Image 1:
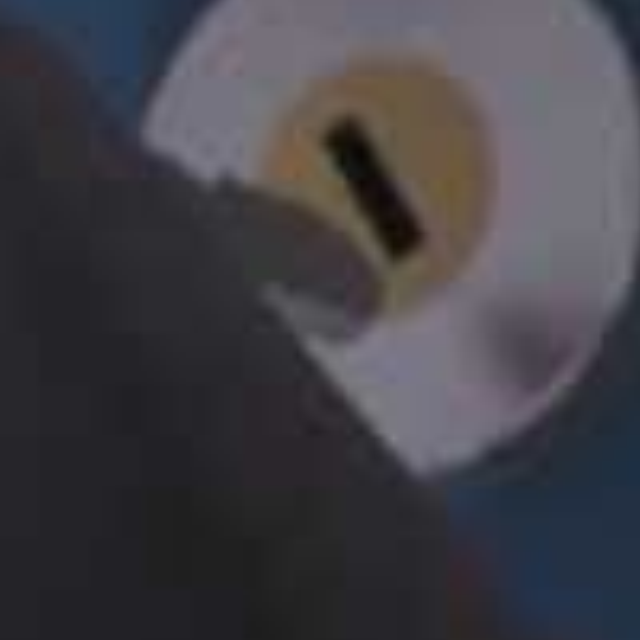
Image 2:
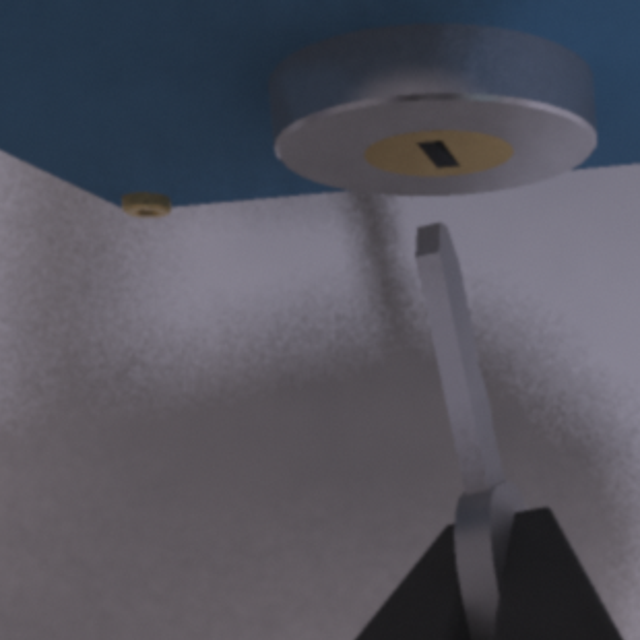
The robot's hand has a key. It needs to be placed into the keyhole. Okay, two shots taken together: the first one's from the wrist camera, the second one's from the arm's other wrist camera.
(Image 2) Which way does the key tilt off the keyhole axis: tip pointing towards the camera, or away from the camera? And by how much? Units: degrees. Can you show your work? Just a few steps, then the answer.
If it were straight, the key would be seen about 77° from end-on
It's seen about 79° from end-on
Its tail end leans 79 - 77 = 2° away from the camera, so its tip points towards the camera
=> 2 degrees towards
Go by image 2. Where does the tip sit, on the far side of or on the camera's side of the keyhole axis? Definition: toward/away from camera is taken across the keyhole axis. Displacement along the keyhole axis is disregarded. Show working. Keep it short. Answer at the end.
Image 2: tip at (432, 226), keyhole at (439, 154)
Image 1: tip at (358, 280), keyhole at (372, 188)
Let g be the gap along the axis, d the offset away from image 2's camera, and s the offset to the right in image 2
s ≈ -1.2 mm
In image 2 it looks 6.0 mm out along the axis: 0.96 g + 0.28 d = 6.0
In image 1 it looks 4.4 mm across the axis (down is positive): -0.67 d + 0.74 s = 4.4
Solving: g = 8.6 mm, d = -7.9 mm
=> camera's side
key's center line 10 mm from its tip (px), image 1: (236, 240)
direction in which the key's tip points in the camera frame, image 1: [0.67, 0.31, 0.68]
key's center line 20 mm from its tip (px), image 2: (478, 445)
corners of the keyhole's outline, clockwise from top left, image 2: (415, 142), (441, 139), (461, 166), (437, 168)
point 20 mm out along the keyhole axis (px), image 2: (455, 363)
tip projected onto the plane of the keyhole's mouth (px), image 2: (424, 128)
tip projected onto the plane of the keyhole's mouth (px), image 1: (436, 315)
